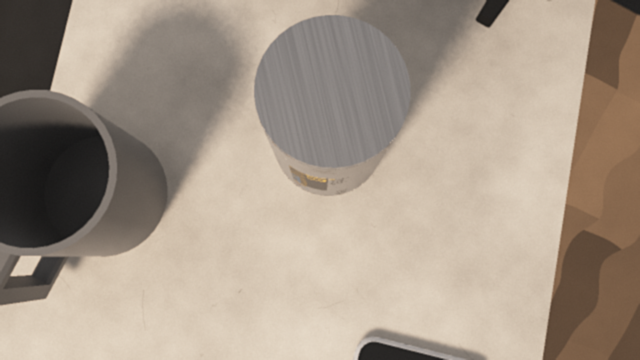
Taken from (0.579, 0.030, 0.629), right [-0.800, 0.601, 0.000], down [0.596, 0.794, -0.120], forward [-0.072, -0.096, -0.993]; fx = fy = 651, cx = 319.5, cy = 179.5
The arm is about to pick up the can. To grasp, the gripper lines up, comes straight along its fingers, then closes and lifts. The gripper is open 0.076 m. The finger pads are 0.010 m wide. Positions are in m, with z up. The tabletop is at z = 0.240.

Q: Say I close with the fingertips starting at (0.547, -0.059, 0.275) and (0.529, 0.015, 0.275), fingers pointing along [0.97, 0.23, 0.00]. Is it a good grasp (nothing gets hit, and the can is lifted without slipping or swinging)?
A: Yes.

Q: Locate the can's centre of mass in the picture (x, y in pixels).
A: (330, 120)
